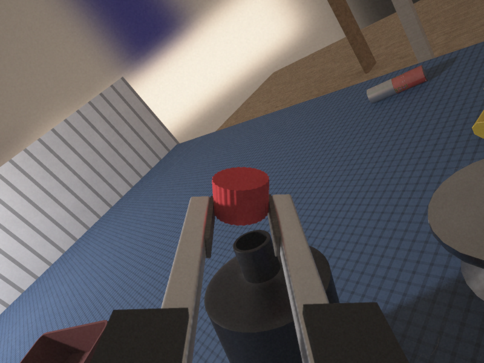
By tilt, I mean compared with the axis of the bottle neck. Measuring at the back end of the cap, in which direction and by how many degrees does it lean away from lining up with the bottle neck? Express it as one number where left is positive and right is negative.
-16°
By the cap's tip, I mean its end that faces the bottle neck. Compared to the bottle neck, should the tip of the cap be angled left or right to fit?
Right.
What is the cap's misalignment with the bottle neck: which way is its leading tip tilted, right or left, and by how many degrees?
Left, 16 degrees
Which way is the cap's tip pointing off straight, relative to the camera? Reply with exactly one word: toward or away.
away
